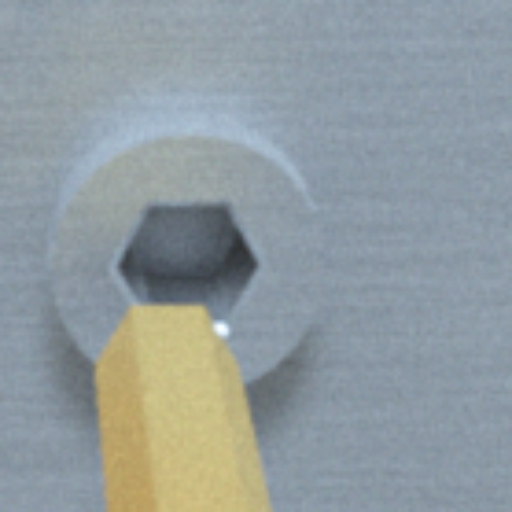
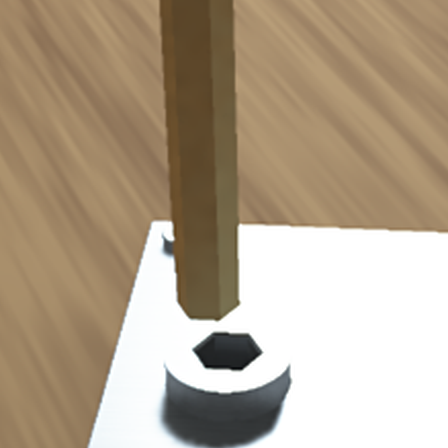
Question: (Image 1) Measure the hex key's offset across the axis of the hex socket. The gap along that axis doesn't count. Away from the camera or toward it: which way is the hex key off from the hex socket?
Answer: away

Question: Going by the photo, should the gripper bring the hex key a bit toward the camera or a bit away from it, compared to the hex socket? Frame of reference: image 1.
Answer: A bit toward the camera, 2.5 mm.

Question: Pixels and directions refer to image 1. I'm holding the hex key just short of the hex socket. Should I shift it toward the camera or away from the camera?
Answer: I should shift it toward the camera.

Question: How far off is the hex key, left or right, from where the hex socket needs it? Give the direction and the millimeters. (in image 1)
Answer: 2.3 mm left
